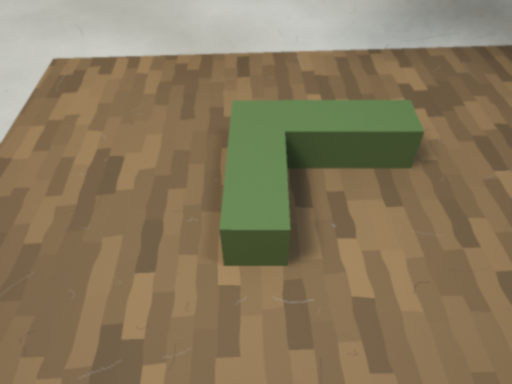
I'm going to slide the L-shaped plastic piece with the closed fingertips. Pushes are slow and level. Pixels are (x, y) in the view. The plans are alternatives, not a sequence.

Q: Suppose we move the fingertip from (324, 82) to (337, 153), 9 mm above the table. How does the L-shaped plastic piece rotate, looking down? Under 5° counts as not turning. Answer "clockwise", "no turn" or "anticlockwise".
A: clockwise

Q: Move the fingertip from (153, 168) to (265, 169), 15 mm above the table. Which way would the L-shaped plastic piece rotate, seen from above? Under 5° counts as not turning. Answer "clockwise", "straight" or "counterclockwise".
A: counterclockwise

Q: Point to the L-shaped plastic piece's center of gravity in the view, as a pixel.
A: (297, 155)

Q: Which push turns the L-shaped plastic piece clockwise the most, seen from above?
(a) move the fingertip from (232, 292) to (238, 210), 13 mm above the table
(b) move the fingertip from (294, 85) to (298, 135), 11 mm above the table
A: (a)

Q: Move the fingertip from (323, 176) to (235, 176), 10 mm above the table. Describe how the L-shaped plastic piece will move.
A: It slides, and turns clockwise by about 25° (seen from above).

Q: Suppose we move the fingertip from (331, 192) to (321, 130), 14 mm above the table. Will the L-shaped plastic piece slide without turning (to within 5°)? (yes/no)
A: no
